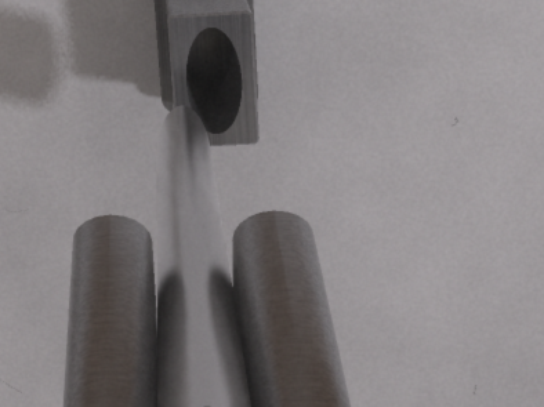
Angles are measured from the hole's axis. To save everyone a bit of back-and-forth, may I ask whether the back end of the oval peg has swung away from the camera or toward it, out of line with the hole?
Toward
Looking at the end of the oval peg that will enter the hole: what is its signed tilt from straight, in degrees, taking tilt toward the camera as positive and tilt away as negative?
-4.6°
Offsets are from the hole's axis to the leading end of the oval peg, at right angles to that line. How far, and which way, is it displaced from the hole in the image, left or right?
6.1 mm left
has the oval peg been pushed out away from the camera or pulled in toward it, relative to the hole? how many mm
pushed out away from the camera, 8.5 mm
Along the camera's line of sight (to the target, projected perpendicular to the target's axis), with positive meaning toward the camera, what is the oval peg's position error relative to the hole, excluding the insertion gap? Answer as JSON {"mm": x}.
{"mm": -8.5}
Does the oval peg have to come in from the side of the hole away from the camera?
Yes
